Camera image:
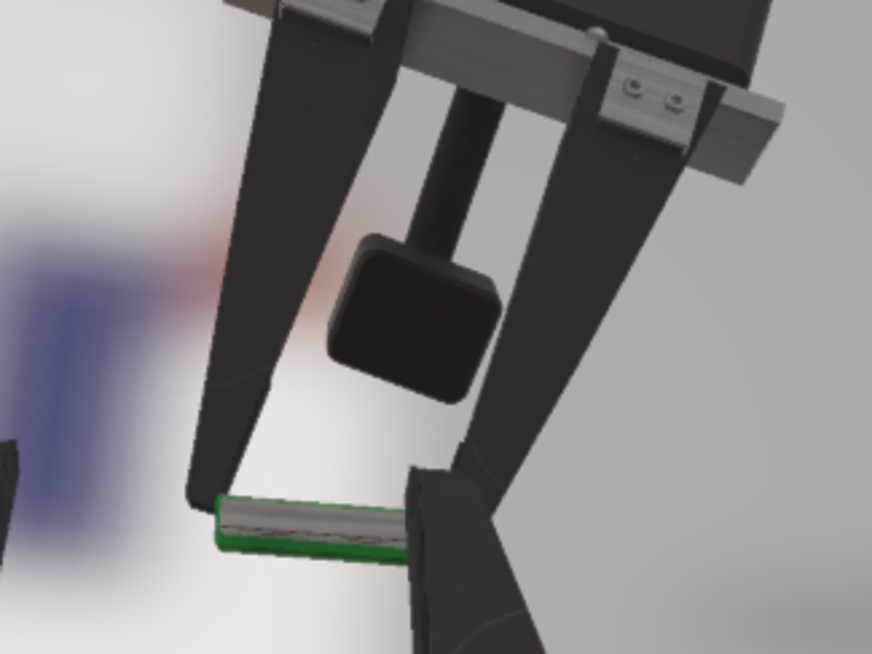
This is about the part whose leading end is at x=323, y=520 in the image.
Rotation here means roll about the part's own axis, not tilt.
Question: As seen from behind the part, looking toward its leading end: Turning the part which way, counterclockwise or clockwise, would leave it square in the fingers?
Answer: counterclockwise
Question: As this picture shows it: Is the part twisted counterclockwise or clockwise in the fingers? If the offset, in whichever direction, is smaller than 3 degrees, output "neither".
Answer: counterclockwise
